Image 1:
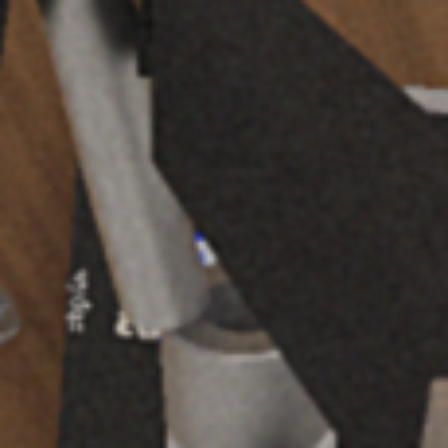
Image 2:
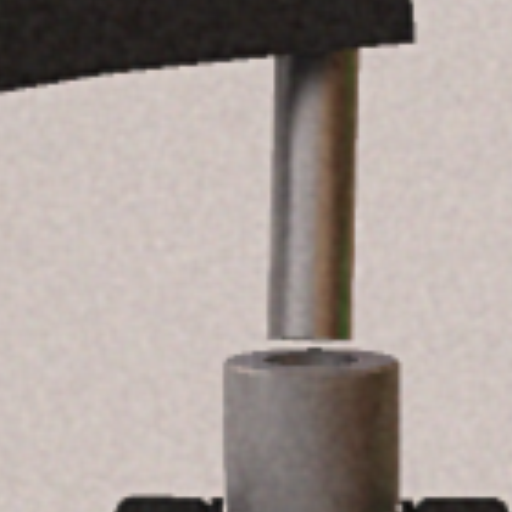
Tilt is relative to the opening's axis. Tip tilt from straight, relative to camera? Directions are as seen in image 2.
9° toward the camera.

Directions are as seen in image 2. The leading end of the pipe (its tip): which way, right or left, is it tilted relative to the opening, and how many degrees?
Left, 2°

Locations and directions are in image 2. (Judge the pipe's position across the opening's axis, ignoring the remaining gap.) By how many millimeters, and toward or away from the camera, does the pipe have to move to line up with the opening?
7 mm toward the camera.

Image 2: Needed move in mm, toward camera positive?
7 mm

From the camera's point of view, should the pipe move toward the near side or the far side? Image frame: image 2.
Toward the near side.
